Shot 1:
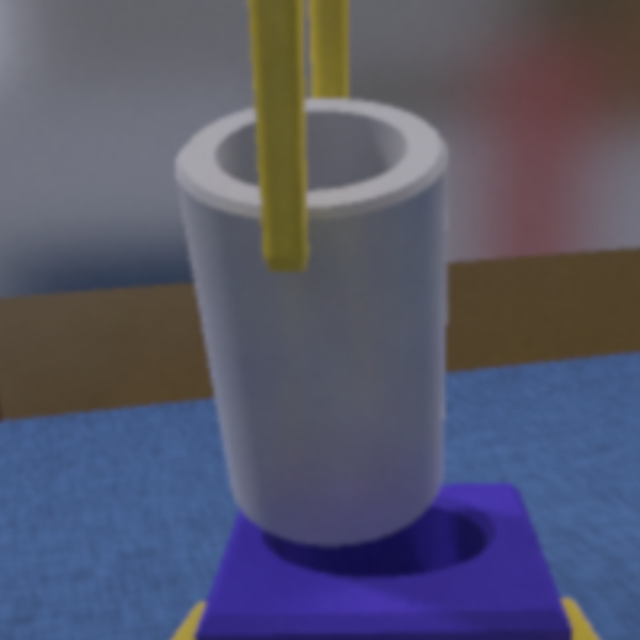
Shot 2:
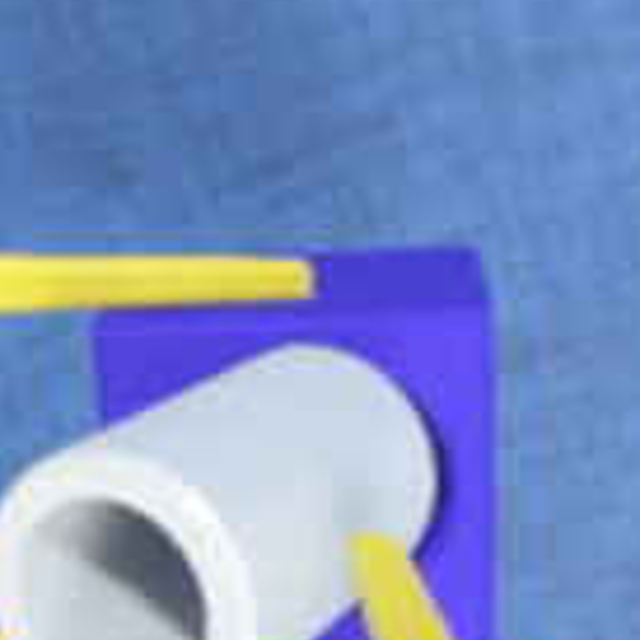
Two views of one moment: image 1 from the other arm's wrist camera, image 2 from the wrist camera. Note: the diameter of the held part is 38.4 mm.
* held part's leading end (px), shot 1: x=337, y=471
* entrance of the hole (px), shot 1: x=379, y=529
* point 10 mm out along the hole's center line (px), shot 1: x=378, y=478
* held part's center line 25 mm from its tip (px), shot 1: x=328, y=354
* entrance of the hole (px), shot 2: x=324, y=490
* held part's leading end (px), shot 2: x=315, y=468
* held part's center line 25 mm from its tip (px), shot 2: x=240, y=518
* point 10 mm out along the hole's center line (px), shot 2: x=321, y=510
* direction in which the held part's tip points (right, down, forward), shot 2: [0.49, -0.29, 0.82]
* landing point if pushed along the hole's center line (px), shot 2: x=318, y=446
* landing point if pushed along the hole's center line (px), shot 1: x=339, y=531

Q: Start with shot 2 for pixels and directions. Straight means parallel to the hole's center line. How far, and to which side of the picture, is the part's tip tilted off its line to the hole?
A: 21° to the right

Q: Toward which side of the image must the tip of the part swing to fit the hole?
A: Left

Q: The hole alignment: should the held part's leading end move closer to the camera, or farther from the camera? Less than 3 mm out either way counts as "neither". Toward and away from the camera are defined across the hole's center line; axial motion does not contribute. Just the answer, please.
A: farther

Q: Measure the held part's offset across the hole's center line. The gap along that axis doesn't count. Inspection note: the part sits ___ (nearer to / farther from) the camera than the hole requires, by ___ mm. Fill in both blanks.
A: Nearer to, 7.2 mm

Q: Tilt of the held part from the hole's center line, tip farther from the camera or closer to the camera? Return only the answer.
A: closer

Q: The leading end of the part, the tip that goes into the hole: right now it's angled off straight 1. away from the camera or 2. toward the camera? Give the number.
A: 2

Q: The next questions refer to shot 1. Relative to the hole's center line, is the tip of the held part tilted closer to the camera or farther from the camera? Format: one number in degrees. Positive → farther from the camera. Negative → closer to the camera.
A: 22

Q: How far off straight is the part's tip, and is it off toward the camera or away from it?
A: 22°, away from the camera
